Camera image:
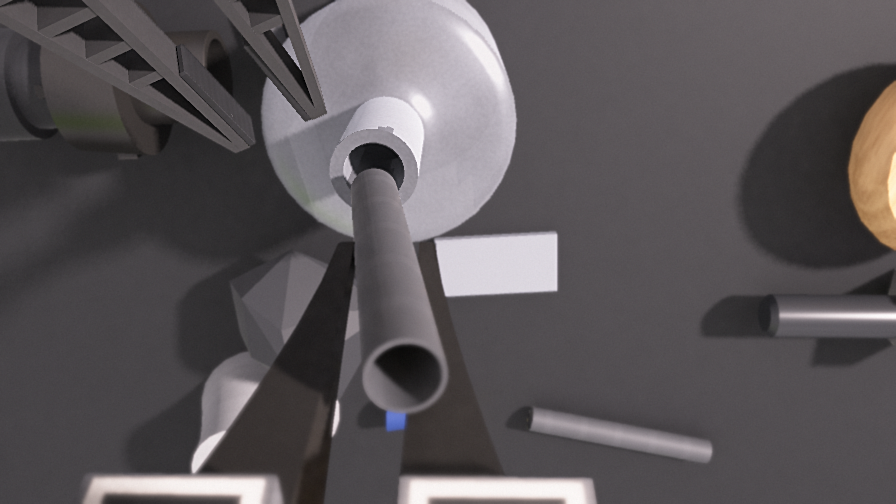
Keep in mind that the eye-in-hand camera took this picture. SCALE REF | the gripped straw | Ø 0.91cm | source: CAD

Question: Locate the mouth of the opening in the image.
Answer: [373, 172]

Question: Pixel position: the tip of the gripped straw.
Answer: [373, 191]

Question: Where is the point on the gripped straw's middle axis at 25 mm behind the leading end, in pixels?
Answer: [381, 233]

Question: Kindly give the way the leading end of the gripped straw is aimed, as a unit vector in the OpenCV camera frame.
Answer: [-0.14, -0.35, 0.93]

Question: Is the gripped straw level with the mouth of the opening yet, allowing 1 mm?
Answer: No

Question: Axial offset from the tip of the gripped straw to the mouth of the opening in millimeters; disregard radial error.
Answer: 6 mm

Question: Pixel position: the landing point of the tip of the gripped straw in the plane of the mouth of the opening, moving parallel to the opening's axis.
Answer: [376, 182]

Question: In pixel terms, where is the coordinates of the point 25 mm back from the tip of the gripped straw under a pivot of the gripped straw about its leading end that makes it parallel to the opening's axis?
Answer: [359, 239]

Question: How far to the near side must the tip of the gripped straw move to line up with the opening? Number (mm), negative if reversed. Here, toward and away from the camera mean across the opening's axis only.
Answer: 2

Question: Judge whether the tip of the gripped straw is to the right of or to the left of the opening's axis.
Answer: Right

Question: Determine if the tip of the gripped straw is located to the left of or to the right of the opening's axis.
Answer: Right

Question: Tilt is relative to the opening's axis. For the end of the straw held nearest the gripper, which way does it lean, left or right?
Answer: right

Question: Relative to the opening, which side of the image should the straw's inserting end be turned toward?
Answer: Right

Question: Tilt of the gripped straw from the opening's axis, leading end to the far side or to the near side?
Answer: Far side

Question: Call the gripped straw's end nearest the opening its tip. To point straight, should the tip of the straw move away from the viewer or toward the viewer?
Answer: toward
